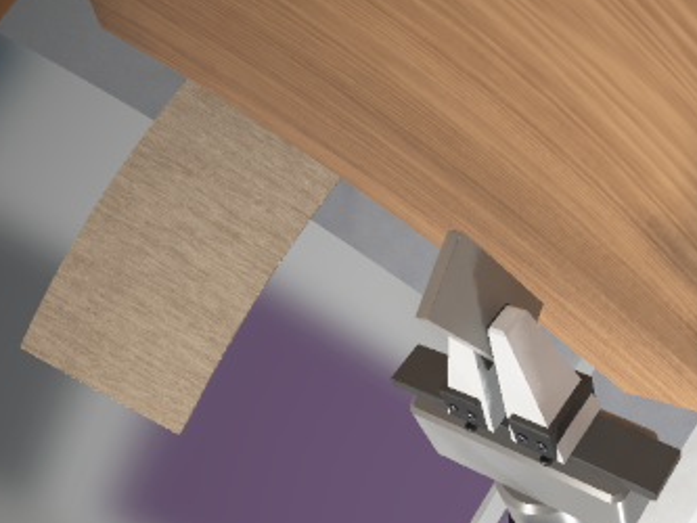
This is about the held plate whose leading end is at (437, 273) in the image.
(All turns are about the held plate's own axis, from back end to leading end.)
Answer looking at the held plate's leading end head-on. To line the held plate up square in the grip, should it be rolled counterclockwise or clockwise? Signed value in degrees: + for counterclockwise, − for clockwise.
-7

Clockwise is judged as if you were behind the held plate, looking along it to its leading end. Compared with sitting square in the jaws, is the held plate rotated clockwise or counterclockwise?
Clockwise
